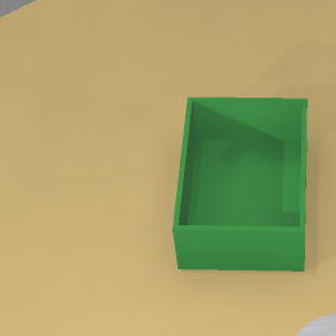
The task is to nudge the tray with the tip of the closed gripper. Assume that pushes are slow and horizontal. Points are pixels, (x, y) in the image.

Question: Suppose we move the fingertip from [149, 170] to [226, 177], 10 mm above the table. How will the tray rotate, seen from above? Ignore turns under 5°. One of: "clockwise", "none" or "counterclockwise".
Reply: clockwise
